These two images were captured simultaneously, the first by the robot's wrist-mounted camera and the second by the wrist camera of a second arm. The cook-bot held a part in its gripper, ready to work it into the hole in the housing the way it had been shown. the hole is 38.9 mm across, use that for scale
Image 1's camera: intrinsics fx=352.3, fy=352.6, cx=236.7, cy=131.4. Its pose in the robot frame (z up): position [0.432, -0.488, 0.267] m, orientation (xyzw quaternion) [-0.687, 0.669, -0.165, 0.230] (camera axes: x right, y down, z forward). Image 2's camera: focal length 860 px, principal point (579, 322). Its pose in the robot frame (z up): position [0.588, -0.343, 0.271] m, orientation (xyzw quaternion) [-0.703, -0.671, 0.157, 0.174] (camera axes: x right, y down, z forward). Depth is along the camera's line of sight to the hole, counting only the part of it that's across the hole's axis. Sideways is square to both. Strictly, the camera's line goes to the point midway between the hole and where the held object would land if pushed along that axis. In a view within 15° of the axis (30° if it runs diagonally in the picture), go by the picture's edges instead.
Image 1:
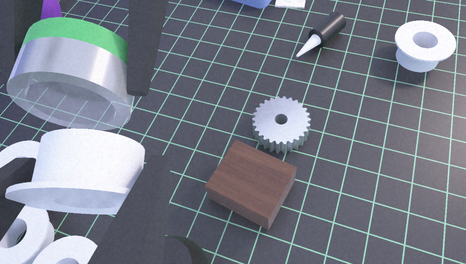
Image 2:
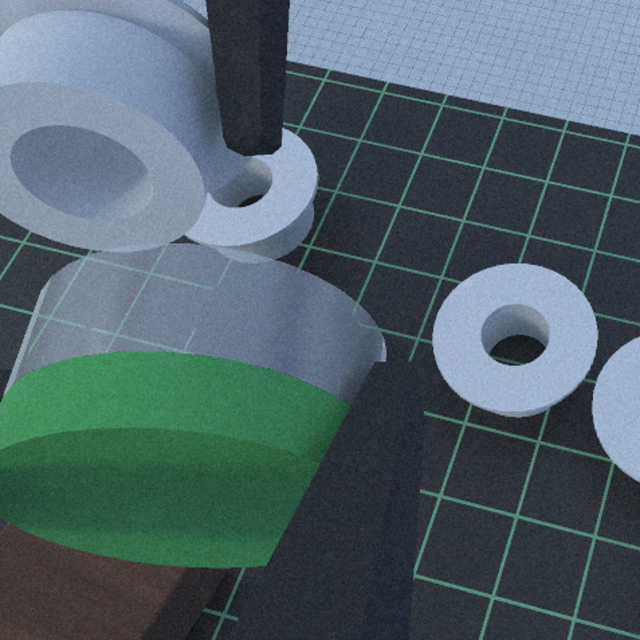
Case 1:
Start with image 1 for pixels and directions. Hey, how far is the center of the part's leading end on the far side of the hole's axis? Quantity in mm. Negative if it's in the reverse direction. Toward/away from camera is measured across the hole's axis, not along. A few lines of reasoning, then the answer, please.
Image 1: leading end at (95, 147), hole at (72, 105)
Image 2: leading end at (83, 175), hole at (221, 344)
Let g be the gap along the axis, d the offset away from image 1's camera, and s the offset to the right in image 1
s ≈ 12.8 mm
In image 1 it looks 13.4 mm out along the axis: 0.9 g + 0.44 d - 0.02 s = 13.4
In image 2 it looks -26.3 mm across the axis (right is positive): 0.83 d - 0.56 s = -26.3
Solving: g = 26.4 mm, d = -23.1 mm
Final answer: -23.1
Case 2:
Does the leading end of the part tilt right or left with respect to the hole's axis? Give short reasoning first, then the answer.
Leading end at (95, 147)
20 mm back along its center line: (87, 198)
If it were straight, that would be at (83, 197)
The difference has a component of 3.9 px right
At about 2.92 px/mm, that's 3.9 / 2.92 = 1.3 mm
Its back end leans asin(1.3 / 20) = 4° that way, so its leading end points left
Final answer: left
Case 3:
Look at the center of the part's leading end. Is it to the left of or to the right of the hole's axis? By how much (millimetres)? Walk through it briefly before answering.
Leading end at (95, 147), hole at (72, 105)
Gap along the axis ≈ 26.4 mm
Pushed straight in, it lands at (108, 89)
Its miss has a component of 31.5 px right
Scale that way ≈ 2.47 px/mm
Offset = 31.5 / 2.47 = 12.8 mm
Final answer: 12.8 mm right
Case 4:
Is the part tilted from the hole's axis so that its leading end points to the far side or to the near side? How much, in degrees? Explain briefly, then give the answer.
If it were straight, the part would be seen about 69° from end-on
It's seen about 72° from end-on
Its back end leans 72 - 69 = 3° to the far side, so its leading end points to the near side
Final answer: 3° to the near side
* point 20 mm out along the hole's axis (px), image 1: (60, 145)
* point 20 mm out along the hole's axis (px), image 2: (241, 248)
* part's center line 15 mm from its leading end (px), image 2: (105, 117)
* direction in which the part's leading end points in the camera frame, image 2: [0.09, 0.79, -0.61]
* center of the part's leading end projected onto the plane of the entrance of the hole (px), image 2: (37, 305)
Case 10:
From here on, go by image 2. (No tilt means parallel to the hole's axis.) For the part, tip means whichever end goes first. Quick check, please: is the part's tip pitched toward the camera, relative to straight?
Yes
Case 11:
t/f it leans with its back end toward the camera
false
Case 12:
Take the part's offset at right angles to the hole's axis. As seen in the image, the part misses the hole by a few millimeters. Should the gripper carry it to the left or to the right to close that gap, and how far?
To the right, 26.4 mm
